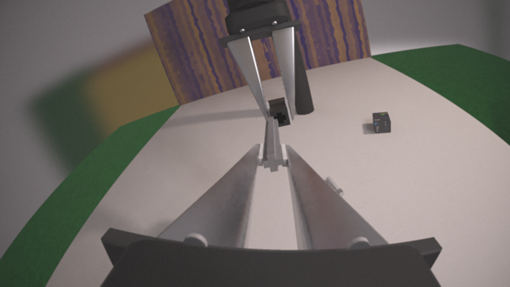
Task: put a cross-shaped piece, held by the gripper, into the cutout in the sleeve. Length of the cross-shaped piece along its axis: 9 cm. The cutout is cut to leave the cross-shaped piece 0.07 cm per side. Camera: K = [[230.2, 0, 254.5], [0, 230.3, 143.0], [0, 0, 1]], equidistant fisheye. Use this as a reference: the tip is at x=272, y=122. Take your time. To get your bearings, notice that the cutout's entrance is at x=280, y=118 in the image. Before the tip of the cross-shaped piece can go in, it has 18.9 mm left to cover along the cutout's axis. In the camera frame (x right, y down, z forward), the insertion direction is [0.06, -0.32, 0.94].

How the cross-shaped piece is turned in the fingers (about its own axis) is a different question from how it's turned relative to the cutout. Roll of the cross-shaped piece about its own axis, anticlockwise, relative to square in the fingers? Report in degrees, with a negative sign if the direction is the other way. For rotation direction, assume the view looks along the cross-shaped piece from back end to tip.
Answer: 14
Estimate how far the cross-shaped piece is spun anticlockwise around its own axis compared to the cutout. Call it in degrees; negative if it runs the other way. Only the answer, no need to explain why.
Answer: 0
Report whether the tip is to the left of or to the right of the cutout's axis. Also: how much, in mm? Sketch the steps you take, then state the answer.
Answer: Tip at x=272, y=122, cutout at x=280, y=118
Gap along the axis ≈ 18.9 mm
Pushed straight in, it lands at x=271, y=117
Its miss has a component of 8.4 px to the left
Scale that way ≈ 1.03 px/mm
Offset = 8.4 / 1.03 = 8.2 mm
So: Left, 8.2 mm
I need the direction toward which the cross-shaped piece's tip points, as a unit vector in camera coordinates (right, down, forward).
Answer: [0.07, -0.33, 0.94]
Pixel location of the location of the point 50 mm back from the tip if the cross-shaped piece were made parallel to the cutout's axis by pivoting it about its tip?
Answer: x=272, y=139
